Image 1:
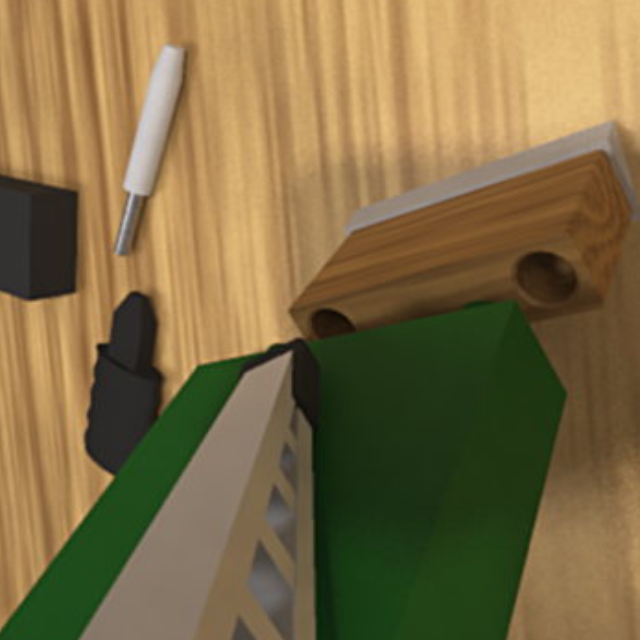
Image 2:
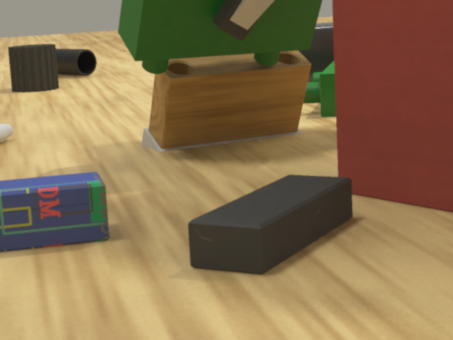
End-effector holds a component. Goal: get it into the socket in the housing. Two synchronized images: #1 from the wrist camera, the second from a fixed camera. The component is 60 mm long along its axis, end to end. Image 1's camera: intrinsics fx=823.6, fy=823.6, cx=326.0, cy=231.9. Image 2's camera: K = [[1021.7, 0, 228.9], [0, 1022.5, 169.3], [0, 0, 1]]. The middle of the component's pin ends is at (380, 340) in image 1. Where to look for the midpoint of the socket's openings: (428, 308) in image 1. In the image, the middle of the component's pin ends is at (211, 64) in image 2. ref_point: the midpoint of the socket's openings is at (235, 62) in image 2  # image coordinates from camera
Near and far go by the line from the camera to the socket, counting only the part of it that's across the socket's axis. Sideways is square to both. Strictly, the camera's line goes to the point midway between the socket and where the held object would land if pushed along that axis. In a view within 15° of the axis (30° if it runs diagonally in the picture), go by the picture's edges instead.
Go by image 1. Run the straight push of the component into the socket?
Not yet. Swing the component's back end 4° left and 2° toward the camera, pivoting on its leading end. Shift the component 3.8 mm right and 9.8 mm toward the camera. Then push it straight in.

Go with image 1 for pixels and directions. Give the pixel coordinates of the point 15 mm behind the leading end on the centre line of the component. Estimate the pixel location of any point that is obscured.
(345, 407)

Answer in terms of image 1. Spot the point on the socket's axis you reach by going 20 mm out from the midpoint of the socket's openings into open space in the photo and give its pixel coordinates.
(379, 391)

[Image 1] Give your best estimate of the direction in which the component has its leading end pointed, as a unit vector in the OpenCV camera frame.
[0.39, -0.56, 0.73]

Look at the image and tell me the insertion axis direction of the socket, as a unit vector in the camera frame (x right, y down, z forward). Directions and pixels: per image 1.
[0.43, -0.50, 0.75]

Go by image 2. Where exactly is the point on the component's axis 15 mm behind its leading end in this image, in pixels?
(219, 23)

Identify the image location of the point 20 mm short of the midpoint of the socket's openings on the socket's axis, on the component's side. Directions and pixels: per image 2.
(244, 6)

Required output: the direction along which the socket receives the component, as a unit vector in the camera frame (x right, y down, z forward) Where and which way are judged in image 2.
[-0.14, 0.83, 0.54]

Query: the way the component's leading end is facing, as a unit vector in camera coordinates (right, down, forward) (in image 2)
[-0.17, 0.78, 0.60]

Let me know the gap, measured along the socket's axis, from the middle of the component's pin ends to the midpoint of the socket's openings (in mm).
1.8 mm

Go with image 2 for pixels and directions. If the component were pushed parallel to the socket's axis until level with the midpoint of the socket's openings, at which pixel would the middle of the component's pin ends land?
(210, 68)

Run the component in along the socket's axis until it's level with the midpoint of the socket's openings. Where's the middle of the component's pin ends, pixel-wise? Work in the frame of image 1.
(384, 334)
